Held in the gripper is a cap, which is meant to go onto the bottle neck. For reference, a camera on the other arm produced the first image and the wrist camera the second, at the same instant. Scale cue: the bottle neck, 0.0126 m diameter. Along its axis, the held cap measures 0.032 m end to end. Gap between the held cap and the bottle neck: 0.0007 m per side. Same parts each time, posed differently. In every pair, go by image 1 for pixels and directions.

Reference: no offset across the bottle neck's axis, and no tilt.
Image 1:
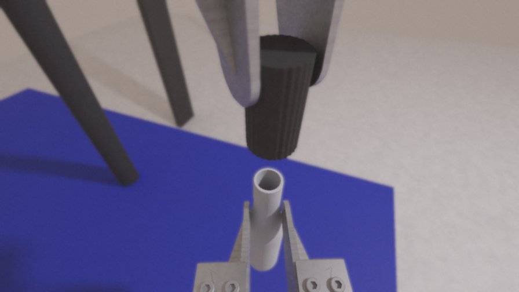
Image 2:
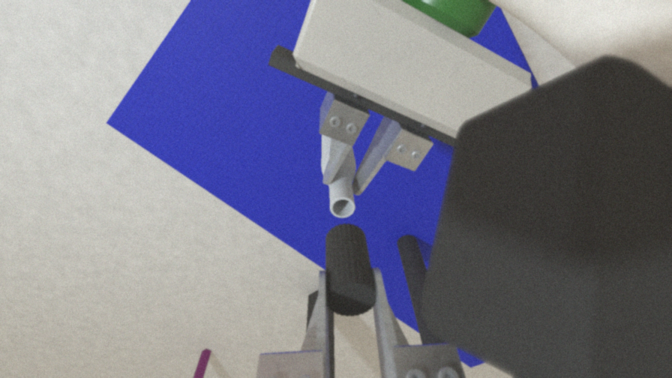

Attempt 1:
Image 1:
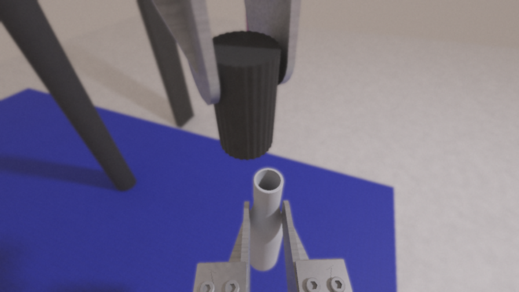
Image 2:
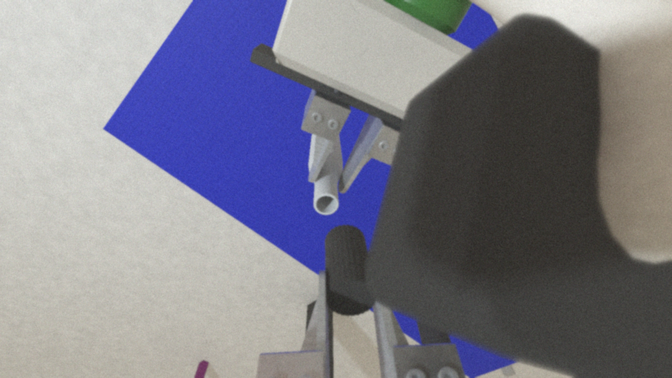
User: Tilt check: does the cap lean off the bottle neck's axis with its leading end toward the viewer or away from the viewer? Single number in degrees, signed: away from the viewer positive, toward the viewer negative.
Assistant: 1

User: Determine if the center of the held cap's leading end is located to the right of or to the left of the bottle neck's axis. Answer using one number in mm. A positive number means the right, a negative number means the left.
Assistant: -9

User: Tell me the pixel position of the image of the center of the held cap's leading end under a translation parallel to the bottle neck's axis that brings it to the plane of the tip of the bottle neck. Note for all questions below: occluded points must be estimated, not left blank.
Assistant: (248, 180)

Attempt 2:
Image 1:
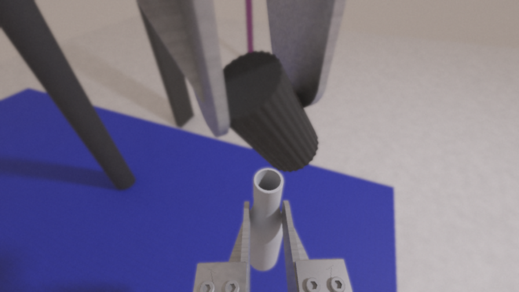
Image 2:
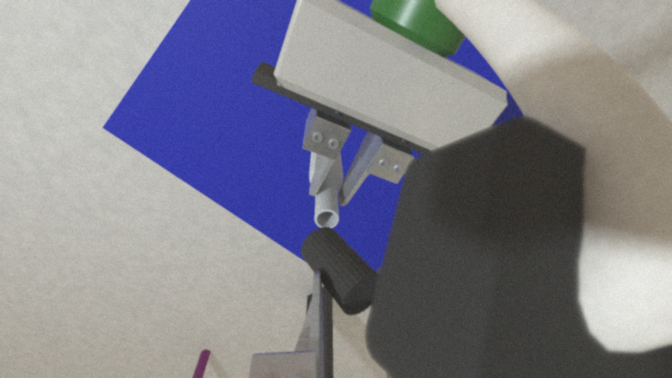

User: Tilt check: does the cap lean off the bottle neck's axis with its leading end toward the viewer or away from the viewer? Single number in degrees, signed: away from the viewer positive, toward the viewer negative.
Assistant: 19

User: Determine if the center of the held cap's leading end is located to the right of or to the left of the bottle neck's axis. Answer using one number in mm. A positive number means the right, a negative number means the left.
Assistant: 7

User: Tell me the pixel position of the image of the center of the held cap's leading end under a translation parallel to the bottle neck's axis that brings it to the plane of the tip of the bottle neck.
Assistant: (283, 189)

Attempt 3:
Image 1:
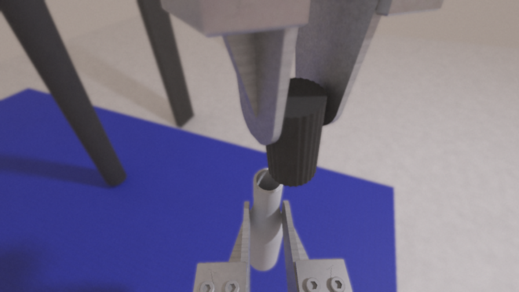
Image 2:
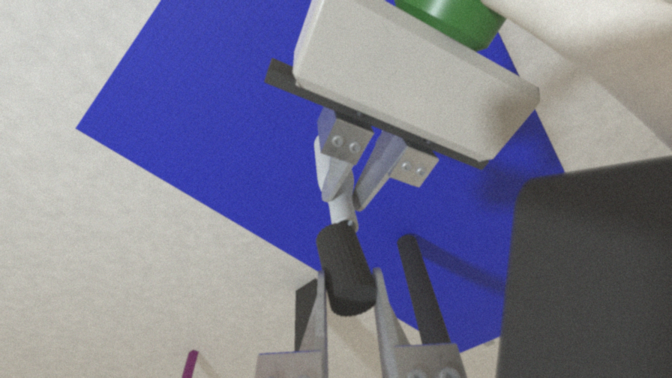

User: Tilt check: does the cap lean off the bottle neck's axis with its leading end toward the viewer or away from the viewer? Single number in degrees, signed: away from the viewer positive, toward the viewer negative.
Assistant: 2

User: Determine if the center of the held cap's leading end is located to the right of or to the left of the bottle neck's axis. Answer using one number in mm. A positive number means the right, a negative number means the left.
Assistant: 8

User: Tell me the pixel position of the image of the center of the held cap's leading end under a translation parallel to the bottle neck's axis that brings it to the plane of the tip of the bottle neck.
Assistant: (288, 185)
